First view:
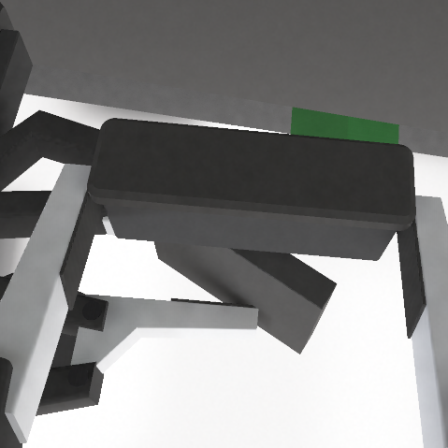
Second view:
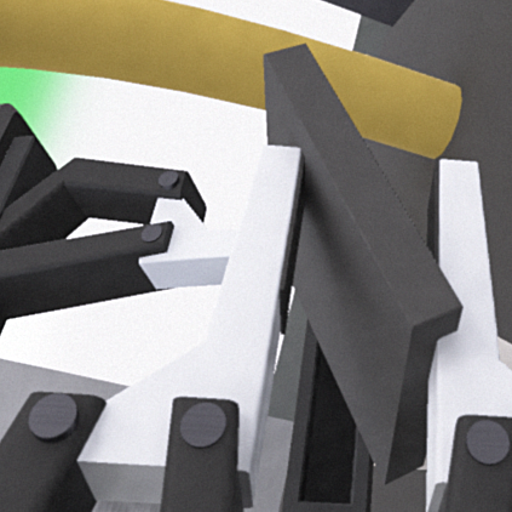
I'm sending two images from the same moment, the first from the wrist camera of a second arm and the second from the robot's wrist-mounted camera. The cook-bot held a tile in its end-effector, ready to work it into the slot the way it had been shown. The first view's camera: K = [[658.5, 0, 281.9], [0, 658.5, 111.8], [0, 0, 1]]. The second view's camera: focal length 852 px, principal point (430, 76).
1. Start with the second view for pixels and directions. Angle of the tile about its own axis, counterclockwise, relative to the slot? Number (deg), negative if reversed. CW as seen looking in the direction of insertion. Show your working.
Across its leading end, its midline runs from (321, 350) to (358, 334)
Matched to the slot, that would run from (320, 341) to (360, 343)
So it's rolled about 29° counterclockwise
=> 29
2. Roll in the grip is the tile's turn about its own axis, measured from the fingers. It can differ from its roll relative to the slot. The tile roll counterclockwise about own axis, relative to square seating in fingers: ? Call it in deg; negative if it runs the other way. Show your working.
Across its leading end, its midline runs from (321, 350) to (358, 334)
Square in the fingers, that would run from (320, 341) to (360, 343)
So it's rolled about 29° counterclockwise
=> 29
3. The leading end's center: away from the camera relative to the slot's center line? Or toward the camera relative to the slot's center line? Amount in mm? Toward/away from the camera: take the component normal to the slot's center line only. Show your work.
The second view: leading end at (340, 342), slot at (339, 355)
The first view: leading end at (236, 236), slot at (250, 220)
Let g be the gap along the axis, d the offset away from the second view's camera, and s the offset to the right in the second view
s ≈ -0.1 mm
In the second view it looks 2.1 mm out along the axis: 0.46 g + 0.89 d = 2.1
In the first view it looks -2.8 mm across the axis (right is positive): 1.0 d + 0.03 s = -2.8
Solving: g = 10.0 mm, d = -2.8 mm
=> Toward, 2.8 mm
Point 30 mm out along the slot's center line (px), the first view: (246, 266)
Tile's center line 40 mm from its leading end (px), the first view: (234, 289)
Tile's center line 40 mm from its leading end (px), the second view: (349, 194)
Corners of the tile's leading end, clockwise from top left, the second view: (271, 239), (305, 227), (423, 466), (384, 486)
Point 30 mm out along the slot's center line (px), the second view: (345, 260)
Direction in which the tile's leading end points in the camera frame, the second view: [-0.10, 0.71, 0.69]
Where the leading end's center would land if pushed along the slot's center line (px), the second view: (338, 370)
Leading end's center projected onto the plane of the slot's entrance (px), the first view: (237, 219)
